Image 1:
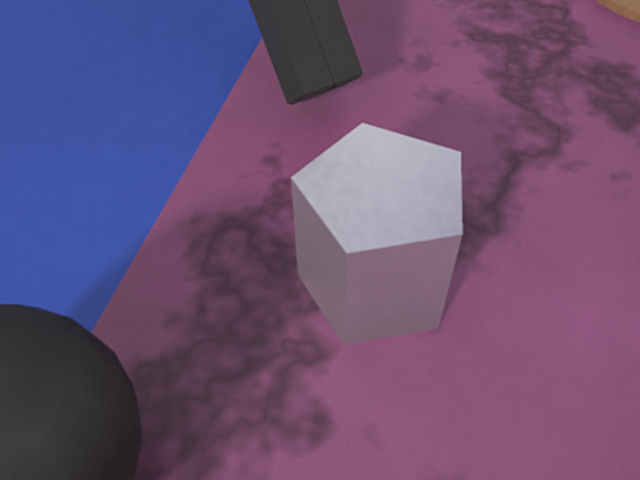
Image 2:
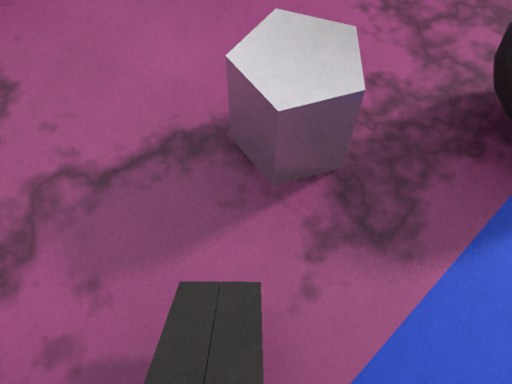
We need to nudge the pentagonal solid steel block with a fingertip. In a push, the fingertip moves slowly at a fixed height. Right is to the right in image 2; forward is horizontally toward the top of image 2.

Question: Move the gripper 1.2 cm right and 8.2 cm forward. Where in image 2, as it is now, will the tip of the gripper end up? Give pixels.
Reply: [259, 105]

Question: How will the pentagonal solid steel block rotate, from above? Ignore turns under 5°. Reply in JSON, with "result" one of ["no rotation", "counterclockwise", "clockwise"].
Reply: {"result": "clockwise"}

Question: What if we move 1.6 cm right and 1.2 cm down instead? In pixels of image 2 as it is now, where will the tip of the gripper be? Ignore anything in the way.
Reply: [271, 322]

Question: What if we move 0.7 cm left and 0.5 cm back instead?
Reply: [198, 327]
